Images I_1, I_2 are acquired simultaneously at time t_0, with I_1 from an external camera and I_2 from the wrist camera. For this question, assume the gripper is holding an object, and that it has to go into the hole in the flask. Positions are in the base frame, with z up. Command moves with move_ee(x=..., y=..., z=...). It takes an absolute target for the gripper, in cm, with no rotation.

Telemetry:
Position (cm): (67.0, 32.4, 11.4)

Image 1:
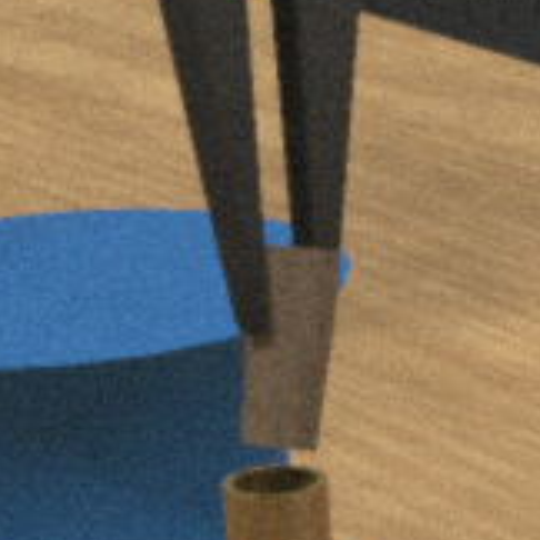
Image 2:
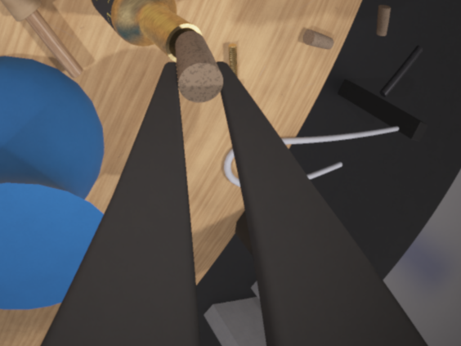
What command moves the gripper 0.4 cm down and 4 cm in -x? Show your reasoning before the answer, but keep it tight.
Now at (67.0, 32.4, 11.4)
Move by (-4.0, 0.0, -0.4)
x: 67.0 - 4.0 = 63.0
y: 32.4 + 0.0 = 32.4
z: 11.4 - 0.4 = 11.0
Answer: move_ee(x=63.0, y=32.4, z=11.0)
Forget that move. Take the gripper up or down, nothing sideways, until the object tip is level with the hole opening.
move_ee(x=67.0, y=32.4, z=10.9)
